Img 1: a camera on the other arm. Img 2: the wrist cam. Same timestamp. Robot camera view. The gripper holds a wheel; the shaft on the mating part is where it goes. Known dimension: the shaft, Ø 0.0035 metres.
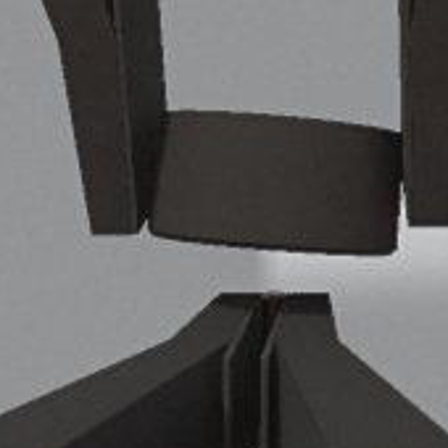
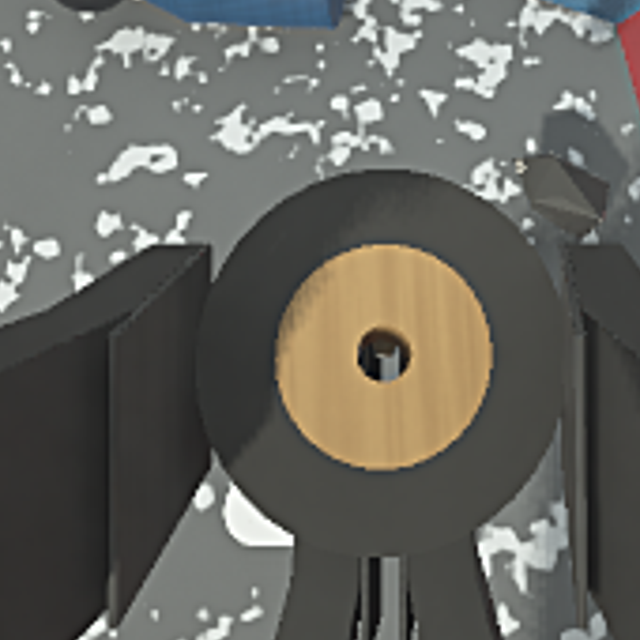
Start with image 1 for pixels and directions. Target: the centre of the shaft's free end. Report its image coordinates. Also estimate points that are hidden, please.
[273, 293]

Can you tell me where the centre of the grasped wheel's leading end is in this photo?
[272, 244]

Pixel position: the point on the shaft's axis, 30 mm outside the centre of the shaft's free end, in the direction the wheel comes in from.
[274, 76]

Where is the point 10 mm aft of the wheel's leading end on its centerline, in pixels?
[280, 171]

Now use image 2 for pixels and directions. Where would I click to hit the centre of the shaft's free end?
[384, 341]

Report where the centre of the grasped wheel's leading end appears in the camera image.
[380, 366]

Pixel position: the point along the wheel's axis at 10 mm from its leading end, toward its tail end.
[382, 359]

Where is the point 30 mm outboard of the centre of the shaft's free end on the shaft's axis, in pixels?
[364, 372]

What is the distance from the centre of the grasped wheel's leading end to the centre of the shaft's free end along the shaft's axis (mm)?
7.1

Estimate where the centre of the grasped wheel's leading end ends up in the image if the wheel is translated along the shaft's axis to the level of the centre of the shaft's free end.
[384, 359]

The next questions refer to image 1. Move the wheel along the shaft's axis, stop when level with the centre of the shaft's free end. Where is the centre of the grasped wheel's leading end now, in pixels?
[272, 296]

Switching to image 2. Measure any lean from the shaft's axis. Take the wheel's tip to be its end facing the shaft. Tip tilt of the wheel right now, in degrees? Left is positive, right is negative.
+4°

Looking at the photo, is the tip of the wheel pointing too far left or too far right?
It's pointing too far left.

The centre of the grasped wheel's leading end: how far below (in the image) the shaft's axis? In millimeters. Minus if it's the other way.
1.8

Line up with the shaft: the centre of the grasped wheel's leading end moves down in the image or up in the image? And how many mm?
1.8 mm up

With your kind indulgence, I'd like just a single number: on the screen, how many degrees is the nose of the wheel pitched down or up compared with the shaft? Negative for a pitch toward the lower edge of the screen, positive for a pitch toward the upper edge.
-10°

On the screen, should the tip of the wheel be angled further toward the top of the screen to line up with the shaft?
Yes

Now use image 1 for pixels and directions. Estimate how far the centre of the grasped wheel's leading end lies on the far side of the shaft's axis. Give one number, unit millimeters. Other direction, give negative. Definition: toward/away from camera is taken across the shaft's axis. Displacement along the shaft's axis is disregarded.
-1.8
